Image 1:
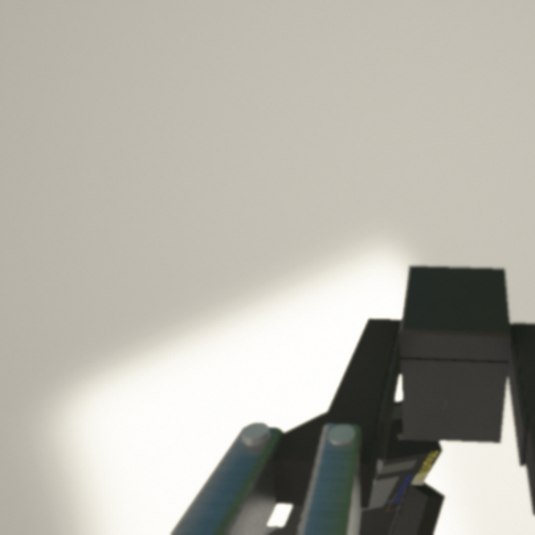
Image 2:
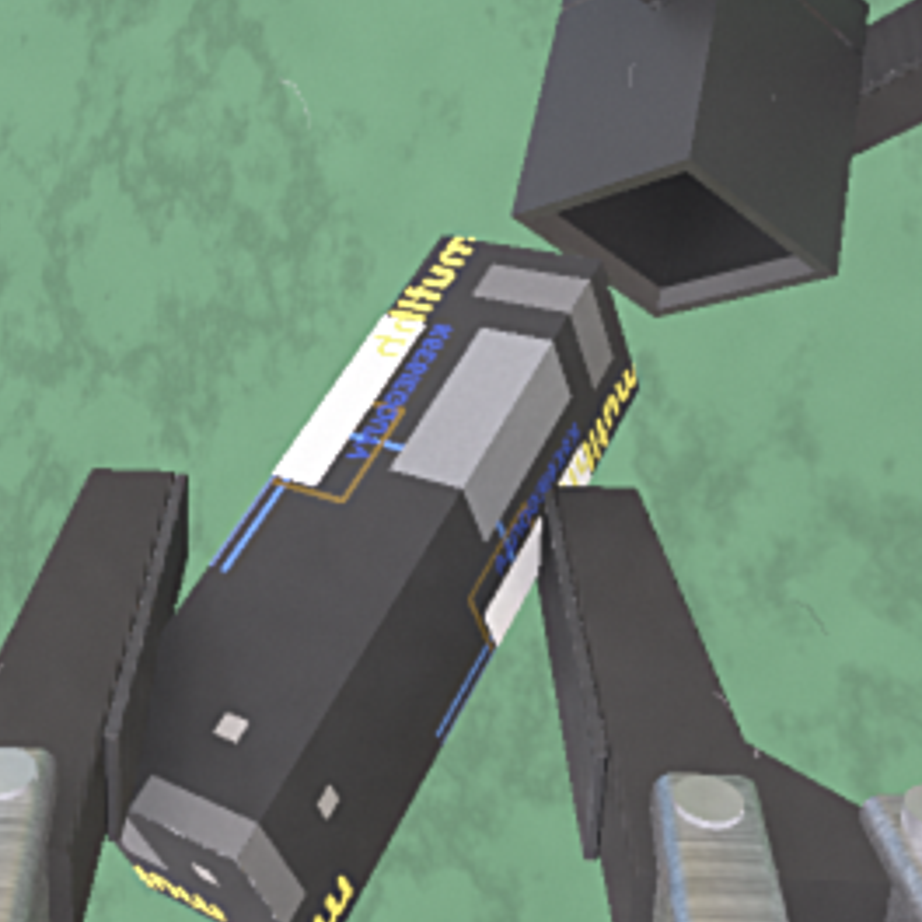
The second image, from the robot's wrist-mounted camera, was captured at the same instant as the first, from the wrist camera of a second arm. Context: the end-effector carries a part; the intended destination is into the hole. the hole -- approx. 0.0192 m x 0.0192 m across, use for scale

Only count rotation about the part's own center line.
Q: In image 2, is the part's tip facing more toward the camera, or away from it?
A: Away

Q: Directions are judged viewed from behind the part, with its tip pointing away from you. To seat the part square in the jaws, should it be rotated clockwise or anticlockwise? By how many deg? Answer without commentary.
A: Clockwise, 22°
